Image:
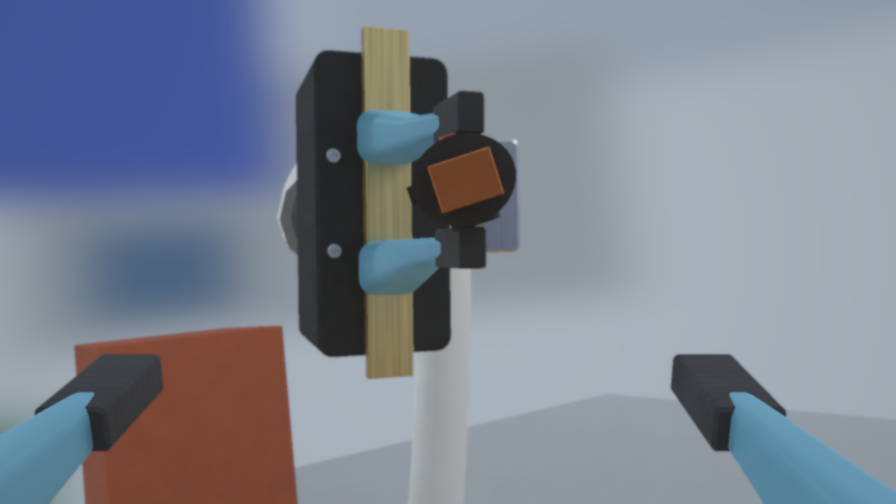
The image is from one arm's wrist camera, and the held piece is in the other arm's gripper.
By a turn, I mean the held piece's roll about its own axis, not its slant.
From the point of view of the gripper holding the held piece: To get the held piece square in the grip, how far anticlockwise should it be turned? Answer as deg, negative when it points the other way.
17
